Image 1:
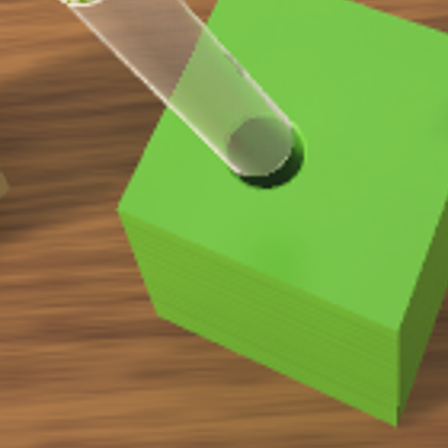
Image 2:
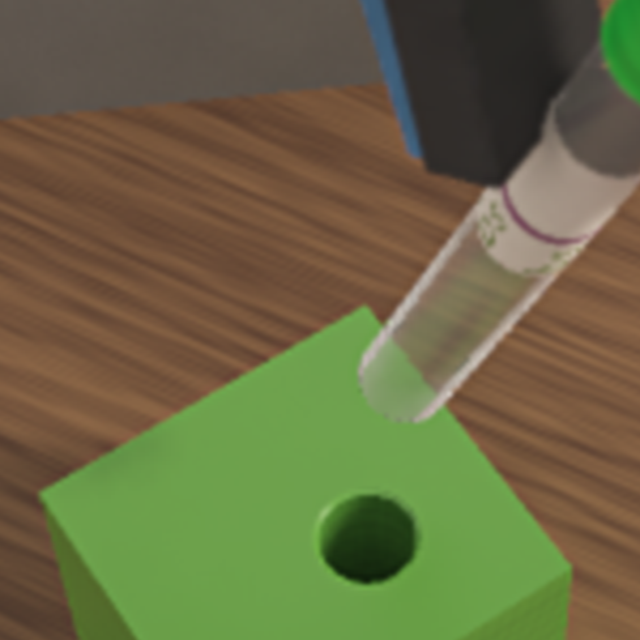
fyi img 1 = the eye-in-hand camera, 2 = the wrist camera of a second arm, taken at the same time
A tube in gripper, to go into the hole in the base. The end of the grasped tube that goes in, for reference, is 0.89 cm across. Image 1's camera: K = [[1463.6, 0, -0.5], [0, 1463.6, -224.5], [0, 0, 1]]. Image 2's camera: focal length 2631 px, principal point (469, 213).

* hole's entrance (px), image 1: (265, 150)
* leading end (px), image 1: (260, 143)
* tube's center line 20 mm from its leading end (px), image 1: (187, 66)
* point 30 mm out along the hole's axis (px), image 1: (247, 42)
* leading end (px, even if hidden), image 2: (401, 381)
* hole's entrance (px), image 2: (367, 536)
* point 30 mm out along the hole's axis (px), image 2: (359, 387)
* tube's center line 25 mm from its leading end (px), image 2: (472, 294)
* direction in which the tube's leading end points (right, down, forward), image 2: [-0.27, 0.36, 0.89]
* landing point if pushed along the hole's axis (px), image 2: (403, 476)
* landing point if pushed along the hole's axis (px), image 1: (270, 207)
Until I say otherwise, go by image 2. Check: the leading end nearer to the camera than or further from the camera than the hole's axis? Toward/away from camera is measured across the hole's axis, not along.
further
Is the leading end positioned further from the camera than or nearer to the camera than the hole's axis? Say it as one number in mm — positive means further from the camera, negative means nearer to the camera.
6.6
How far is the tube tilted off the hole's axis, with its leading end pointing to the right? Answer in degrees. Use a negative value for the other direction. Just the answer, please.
-15
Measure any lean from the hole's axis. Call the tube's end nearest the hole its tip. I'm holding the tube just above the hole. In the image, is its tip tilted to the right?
No
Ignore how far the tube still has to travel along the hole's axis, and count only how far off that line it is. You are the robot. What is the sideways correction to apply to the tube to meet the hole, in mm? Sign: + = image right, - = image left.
-3.9 mm
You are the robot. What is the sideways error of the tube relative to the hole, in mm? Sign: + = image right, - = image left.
+3.9 mm
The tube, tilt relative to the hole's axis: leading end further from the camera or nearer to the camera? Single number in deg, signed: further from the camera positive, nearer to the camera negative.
12
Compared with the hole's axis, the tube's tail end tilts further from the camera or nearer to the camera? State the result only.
nearer
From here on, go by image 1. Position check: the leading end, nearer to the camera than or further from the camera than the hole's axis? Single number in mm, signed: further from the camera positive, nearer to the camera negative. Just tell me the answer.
-7.7
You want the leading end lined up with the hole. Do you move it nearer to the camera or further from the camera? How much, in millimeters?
7.7 mm further
